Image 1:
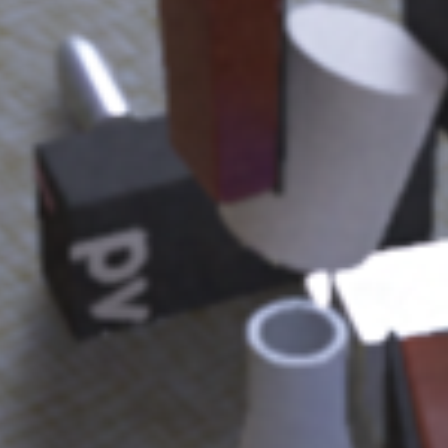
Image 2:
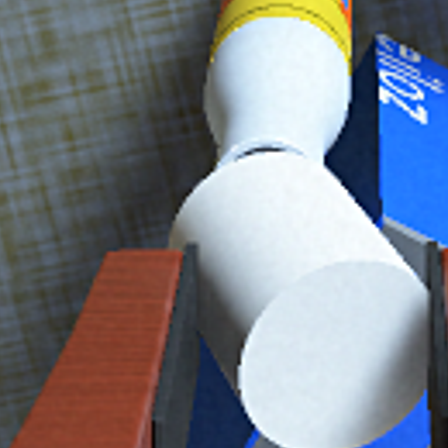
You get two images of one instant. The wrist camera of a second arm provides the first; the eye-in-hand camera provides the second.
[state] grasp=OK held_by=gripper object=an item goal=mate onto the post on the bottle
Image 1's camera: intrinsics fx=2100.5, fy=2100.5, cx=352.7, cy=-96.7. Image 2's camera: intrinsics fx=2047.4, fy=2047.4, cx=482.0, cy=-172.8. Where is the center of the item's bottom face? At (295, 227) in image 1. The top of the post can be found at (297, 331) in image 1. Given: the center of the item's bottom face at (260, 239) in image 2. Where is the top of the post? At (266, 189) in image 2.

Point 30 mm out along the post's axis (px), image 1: (300, 98)
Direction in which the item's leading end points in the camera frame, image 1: [-0.35, 0.88, 0.34]
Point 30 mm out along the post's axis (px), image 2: (250, 334)
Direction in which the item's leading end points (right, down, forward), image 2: [-0.40, -0.26, 0.88]
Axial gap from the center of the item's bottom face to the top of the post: 13.4 mm
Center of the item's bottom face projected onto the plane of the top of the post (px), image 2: (266, 181)
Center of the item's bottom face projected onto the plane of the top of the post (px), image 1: (293, 327)
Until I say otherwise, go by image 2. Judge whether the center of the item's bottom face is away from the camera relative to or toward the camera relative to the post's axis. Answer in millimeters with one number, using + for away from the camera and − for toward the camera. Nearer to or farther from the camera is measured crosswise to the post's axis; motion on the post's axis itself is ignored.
-0.8
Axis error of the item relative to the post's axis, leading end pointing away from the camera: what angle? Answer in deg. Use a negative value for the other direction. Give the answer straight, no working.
-1
